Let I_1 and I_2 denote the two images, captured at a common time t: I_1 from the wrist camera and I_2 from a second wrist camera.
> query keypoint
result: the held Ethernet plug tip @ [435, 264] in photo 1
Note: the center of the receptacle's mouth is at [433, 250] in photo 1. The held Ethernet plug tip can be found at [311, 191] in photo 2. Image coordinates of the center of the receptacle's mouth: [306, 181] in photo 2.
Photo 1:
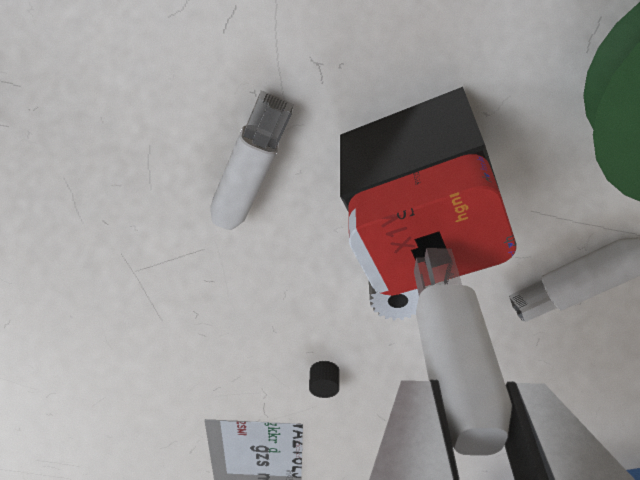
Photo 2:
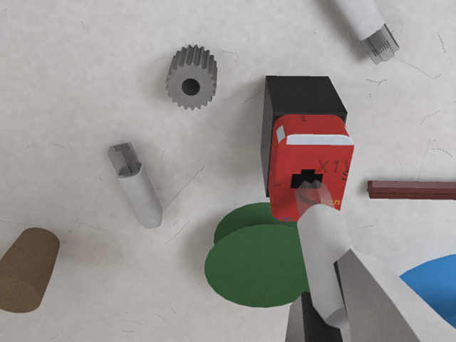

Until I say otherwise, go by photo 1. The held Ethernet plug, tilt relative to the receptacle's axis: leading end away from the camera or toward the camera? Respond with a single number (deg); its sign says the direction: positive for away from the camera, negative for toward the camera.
1
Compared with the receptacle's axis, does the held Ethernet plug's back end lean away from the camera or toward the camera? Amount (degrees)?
toward, 1 deg
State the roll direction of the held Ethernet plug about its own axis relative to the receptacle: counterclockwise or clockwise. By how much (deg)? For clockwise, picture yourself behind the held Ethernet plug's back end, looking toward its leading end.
clockwise, 27 deg
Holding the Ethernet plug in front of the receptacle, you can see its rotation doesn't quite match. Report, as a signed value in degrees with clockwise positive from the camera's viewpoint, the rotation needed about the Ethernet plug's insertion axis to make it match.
-27 degrees
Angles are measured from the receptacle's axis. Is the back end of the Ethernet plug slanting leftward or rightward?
It slants rightward.
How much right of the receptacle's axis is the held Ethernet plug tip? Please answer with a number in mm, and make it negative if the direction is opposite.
-0.3
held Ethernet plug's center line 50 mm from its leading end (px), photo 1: [476, 425]
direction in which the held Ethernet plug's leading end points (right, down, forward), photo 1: [-0.01, -0.61, 0.79]
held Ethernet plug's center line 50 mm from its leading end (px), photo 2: [341, 306]
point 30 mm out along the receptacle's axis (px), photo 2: [320, 234]
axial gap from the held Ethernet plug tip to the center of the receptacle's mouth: 6.7 mm
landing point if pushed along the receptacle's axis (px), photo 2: [309, 181]
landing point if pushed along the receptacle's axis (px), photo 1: [432, 248]
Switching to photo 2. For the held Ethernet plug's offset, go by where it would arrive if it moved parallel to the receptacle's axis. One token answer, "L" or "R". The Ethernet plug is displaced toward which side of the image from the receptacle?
R
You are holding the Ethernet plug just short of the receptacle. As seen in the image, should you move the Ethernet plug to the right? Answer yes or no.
No
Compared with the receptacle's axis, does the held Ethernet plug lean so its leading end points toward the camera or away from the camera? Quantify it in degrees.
toward, 3 deg
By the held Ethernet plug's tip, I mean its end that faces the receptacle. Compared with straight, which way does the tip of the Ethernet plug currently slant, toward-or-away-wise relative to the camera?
Toward the camera
